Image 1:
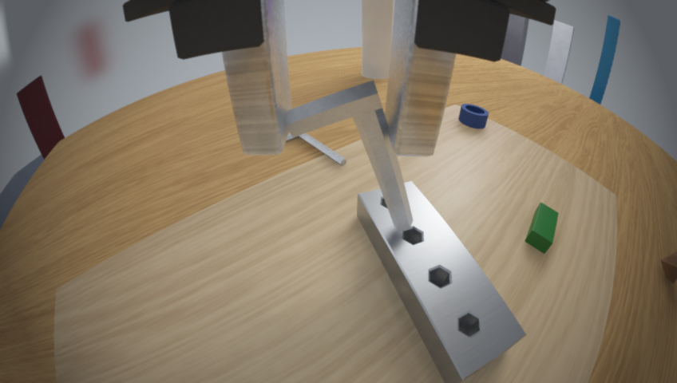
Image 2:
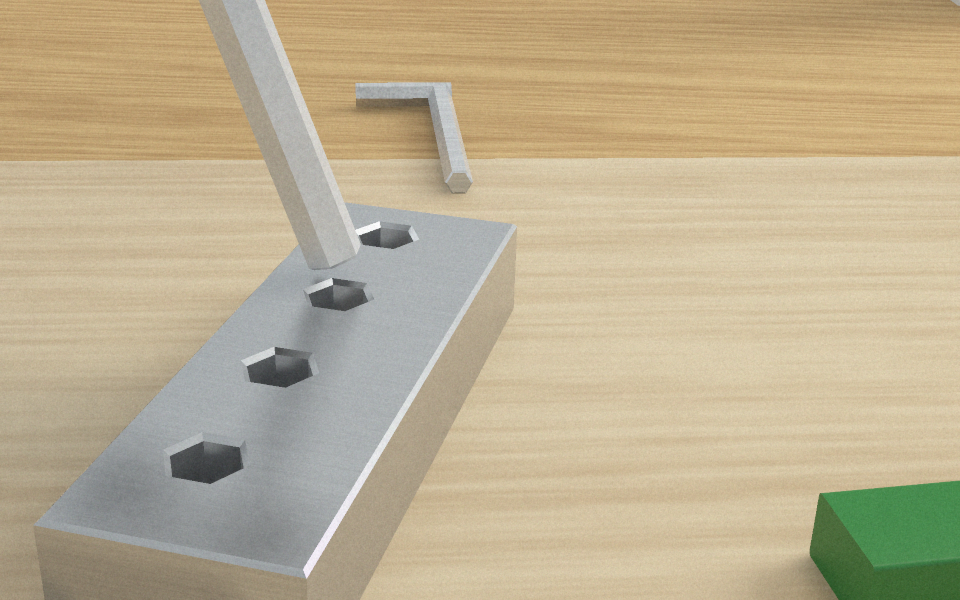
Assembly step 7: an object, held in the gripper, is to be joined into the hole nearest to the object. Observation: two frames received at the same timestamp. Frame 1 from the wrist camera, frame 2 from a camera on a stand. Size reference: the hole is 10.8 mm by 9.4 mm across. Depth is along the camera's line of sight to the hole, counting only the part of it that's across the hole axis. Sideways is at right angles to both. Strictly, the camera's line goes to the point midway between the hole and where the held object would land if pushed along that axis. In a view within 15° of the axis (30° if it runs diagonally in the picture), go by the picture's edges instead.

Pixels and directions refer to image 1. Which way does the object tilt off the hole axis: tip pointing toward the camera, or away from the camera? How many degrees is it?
Away, 14°
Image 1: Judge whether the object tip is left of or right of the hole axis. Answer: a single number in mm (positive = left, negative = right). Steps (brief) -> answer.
Tip at [403, 223], hole at [413, 235]
Gap along the axis ≈ 3.2 mm
Pushed straight in, it lands at [402, 227]
Its miss has a component of 12.2 px left
Scale that way ≈ 1.99 px/mm
Offset = 12.2 / 1.99 = 6.1 mm
So: 6.1
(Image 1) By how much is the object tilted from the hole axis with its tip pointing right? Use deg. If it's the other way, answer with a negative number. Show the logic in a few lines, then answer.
Tip at [403, 223]
50 mm back along its center line: [379, 145]
If it were straight, that would be at [422, 131]
The difference has a component of 37.1 px left
At about 2.77 px/mm, that's 37.1 / 2.77 = 13.4 mm
Its upper end leans asin(13.4 / 50) = 16° that way, so its tip points right
So: 16
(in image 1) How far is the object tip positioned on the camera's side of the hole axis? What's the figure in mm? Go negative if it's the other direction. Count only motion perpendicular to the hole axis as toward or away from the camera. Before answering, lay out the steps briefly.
Image 1: tip at [403, 223], hole at [413, 235]
Image 2: tip at [336, 259], hole at [338, 294]
Let g be the gap along the axis, d the offset away from image 1's camera, and s the offset to the right in image 1
s ≈ -6.1 mm
In image 1 it looks 4.3 mm out along the axis: 0.66 g + 0.75 d + 0.03 s = 4.3
In image 2 it looks -0.2 mm across the axis (right is positive): 0.88 d + 0.48 s = -0.2
Solving: g = 3.3 mm, d = 3.1 mm
So: -3.1
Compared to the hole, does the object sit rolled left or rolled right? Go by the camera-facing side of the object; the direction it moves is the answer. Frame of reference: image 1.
Left
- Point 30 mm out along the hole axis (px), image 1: [426, 188]
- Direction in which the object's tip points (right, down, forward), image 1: [0.36, 0.63, 0.69]
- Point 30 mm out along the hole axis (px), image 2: [334, 123]
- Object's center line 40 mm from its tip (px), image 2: [247, 37]
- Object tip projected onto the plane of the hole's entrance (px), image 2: [336, 276]
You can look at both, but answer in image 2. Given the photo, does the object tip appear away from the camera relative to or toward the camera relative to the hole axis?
Away
